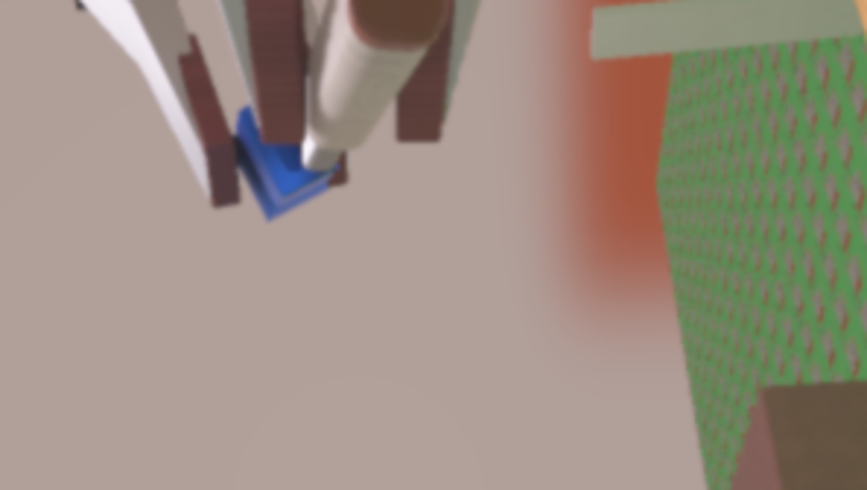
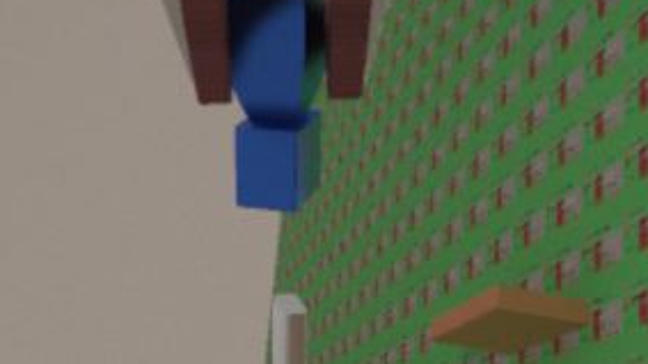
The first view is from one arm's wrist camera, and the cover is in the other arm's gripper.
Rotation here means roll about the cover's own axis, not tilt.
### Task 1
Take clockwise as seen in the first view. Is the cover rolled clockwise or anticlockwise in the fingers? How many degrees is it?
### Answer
17° anticlockwise
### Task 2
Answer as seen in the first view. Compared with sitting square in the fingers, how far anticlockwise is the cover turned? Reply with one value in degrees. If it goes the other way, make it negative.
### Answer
17
